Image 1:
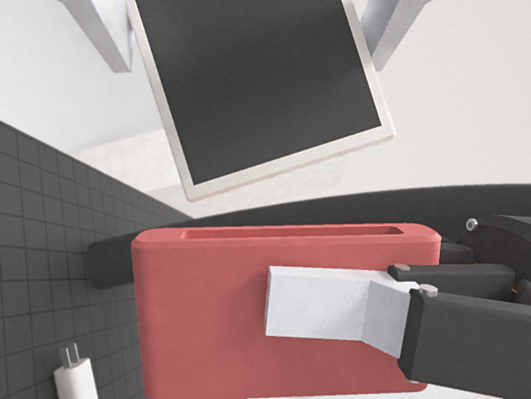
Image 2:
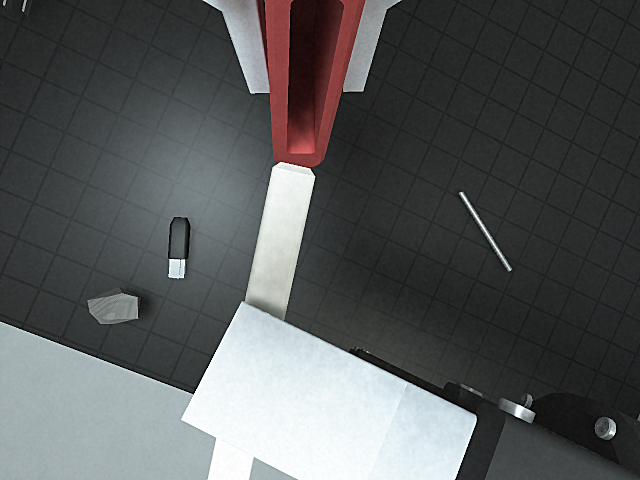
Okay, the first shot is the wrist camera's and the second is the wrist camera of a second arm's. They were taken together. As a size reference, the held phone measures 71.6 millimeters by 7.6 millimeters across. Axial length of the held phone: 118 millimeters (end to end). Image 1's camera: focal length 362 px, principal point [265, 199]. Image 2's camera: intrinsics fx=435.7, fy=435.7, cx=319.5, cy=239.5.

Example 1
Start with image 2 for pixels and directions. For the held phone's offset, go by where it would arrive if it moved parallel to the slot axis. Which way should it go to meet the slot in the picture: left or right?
Right

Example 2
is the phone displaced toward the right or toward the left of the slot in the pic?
toward the left

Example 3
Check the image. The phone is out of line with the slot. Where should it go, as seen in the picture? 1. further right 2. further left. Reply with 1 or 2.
1

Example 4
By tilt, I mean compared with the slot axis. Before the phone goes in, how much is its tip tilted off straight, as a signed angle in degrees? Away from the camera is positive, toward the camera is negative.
-16°

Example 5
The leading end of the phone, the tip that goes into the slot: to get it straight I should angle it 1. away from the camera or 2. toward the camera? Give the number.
1

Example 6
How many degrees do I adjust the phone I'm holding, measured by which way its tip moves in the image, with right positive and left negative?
-13°
